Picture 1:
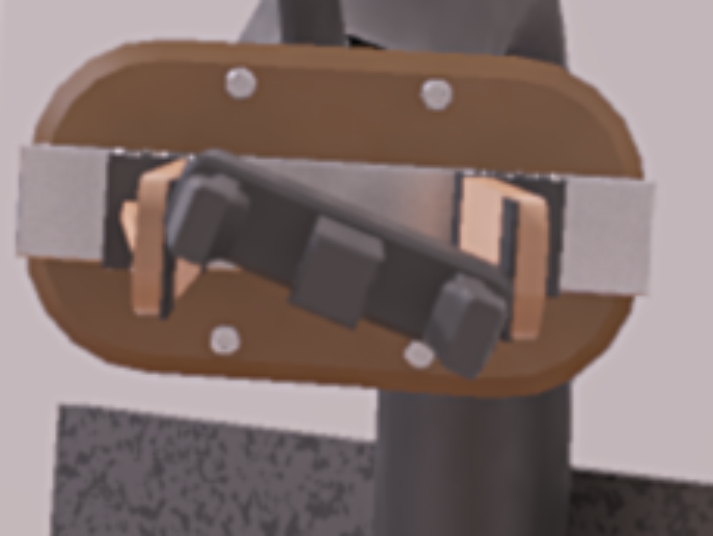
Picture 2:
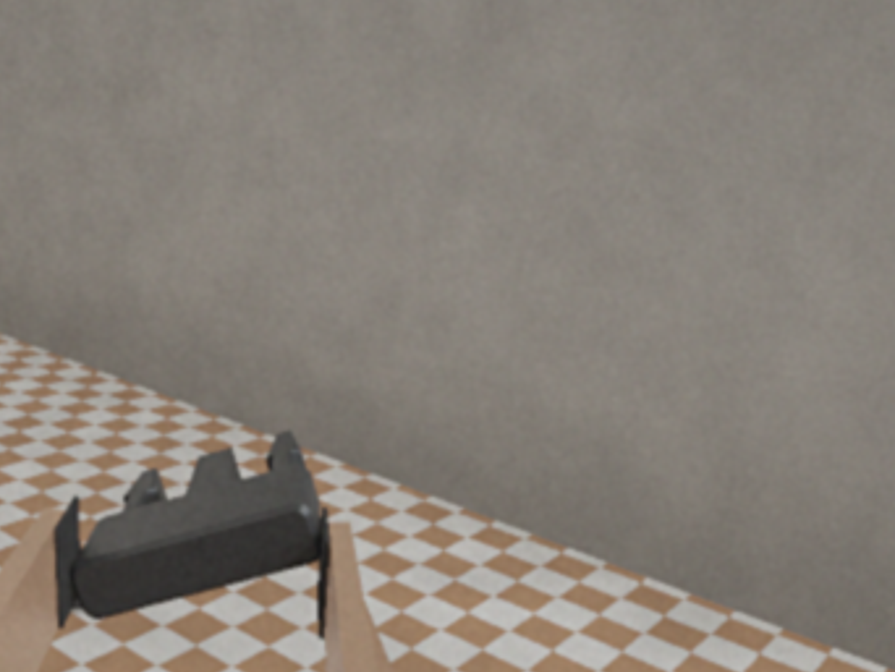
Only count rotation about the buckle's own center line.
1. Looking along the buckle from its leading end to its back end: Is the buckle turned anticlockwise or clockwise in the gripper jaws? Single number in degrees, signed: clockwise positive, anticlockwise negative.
19
